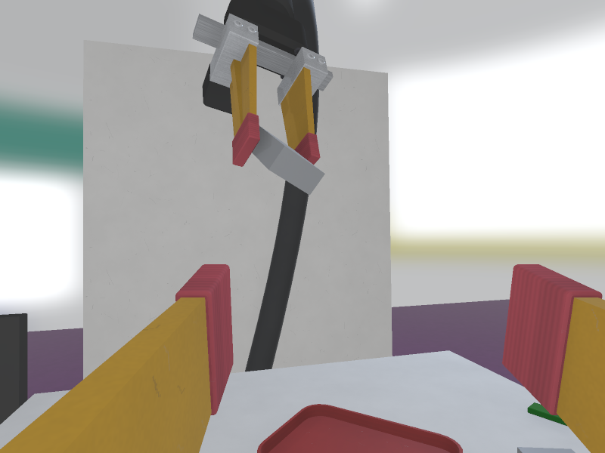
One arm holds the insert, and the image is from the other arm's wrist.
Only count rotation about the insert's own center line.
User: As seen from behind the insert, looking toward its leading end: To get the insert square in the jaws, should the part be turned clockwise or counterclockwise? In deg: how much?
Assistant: clockwise, 17 degrees
